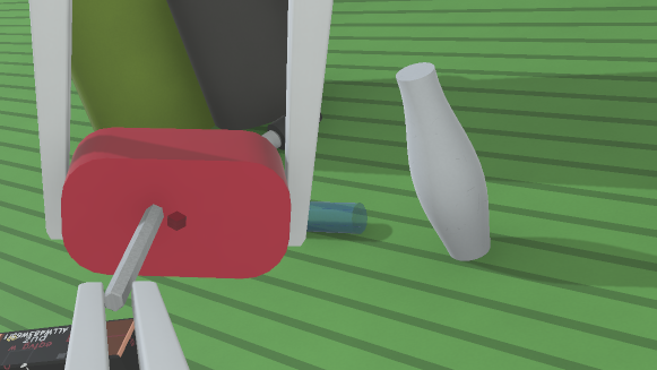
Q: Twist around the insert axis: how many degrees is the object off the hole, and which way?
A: 11°, counterclockwise

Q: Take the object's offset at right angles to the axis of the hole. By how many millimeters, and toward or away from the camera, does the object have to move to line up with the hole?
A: 2 mm away from the camera.

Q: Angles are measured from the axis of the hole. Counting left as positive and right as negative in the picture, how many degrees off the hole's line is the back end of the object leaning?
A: 9°

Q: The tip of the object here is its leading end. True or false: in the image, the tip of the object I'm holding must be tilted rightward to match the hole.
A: False

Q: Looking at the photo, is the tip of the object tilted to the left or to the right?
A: To the right.

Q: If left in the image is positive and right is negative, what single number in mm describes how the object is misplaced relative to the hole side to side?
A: +4 mm

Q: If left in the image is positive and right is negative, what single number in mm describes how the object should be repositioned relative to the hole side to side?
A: -4 mm

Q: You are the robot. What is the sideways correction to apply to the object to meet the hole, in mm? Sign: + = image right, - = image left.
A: +4 mm
